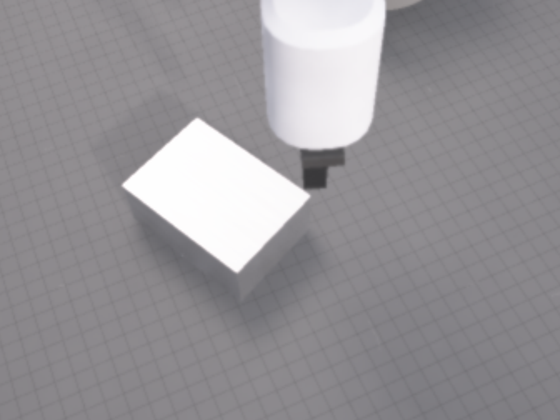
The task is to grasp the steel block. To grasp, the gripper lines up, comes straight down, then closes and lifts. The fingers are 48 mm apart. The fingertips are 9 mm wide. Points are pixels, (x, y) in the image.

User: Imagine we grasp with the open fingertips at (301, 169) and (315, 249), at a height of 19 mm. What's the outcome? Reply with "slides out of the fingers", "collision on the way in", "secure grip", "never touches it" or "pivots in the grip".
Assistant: slides out of the fingers
